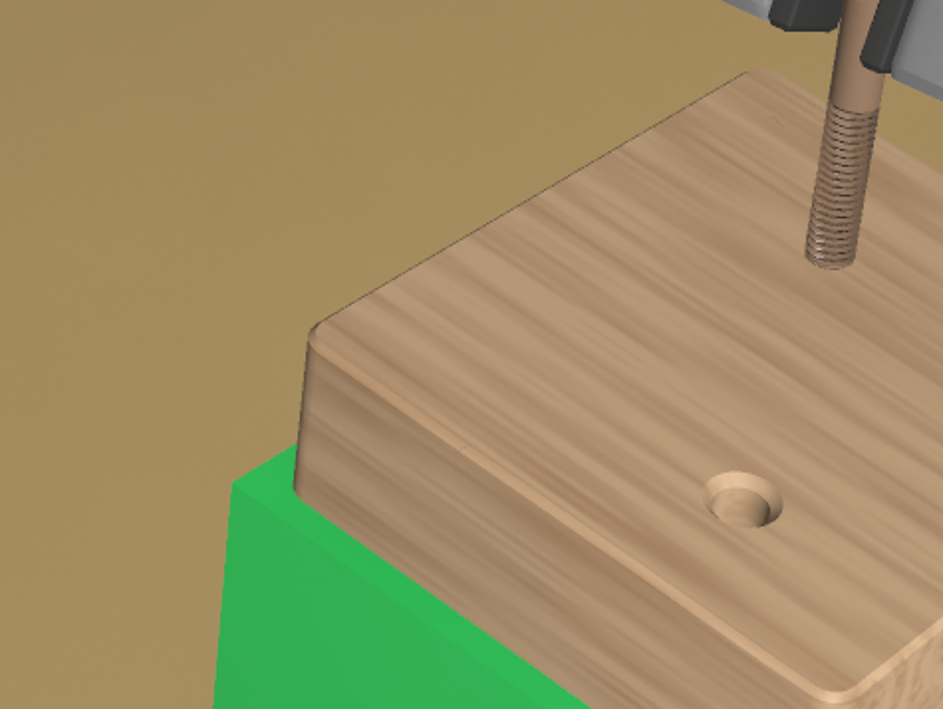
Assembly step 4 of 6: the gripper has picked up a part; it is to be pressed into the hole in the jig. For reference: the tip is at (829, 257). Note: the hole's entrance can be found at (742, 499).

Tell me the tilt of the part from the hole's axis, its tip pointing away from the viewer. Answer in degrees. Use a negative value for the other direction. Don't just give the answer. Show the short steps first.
If it were straight, the part would be seen about 53° from end-on
It's seen about 59° from end-on
Its tail end leans 59 - 53 = 6° away from the viewer, so its tip points toward the viewer
=> -6

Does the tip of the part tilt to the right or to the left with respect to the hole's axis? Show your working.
Tip at (829, 257)
20 mm back along its center line: (866, 23)
If it were straight, that would be at (879, 40)
The difference has a component of 15.6 px to the left
At about 13.8 px/mm, that's 15.6 / 13.8 = 1.1 mm
Its tail end leans asin(1.1 / 20) = 3° that way, so its tip points to the right
=> Right

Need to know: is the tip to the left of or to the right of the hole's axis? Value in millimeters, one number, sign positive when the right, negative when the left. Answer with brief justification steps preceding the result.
Tip at (829, 257), hole at (742, 499)
Gap along the axis ≈ 26.2 mm
Pushed straight in, it lands at (771, 509)
Its miss has a component of 29.8 px to the right
Scale that way ≈ 12.29 px/mm
Offset = 29.8 / 12.29 = 2.4 mm
=> 2.4

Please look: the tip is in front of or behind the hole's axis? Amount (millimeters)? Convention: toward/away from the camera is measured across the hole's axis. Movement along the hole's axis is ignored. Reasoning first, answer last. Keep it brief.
Tip at (829, 257), hole at (742, 499)
Gap along the axis ≈ 26.2 mm
Pushed straight in, it lands at (771, 509)
Its miss has a component of 3.1 px toward the viewer
Scale that way ≈ 8.12 px/mm
Offset = 3.1 / 8.12 = 0.4 mm
=> In front, 0.4 mm

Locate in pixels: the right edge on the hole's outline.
(772, 506)

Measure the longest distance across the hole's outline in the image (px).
60 px

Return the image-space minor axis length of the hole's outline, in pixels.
39 px

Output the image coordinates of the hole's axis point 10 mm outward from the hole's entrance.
(763, 407)

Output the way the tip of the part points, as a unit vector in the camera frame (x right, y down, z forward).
[-0.14, 0.77, 0.62]
